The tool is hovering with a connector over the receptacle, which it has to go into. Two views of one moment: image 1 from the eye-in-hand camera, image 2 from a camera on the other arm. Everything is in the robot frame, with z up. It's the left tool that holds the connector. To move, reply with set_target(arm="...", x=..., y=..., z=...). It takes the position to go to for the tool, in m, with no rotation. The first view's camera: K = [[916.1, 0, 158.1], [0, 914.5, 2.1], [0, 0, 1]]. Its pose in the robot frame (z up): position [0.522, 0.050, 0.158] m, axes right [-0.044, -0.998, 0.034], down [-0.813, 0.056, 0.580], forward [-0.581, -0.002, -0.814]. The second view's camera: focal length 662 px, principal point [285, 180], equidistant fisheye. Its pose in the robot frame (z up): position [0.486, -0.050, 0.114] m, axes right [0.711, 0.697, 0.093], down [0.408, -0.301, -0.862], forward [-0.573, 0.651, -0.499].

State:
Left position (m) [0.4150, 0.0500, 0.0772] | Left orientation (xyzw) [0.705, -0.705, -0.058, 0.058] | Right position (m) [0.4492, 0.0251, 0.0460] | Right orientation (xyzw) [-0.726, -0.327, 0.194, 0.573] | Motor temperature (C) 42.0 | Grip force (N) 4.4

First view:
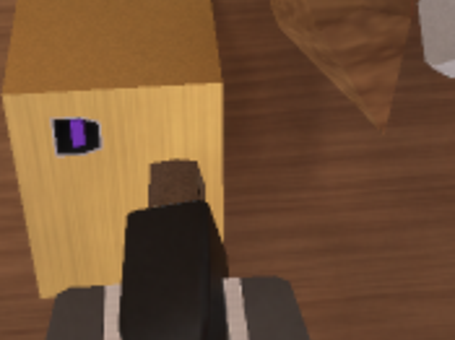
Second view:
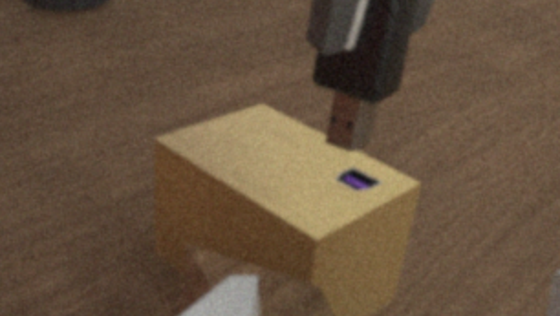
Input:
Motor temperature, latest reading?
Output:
42.0 C
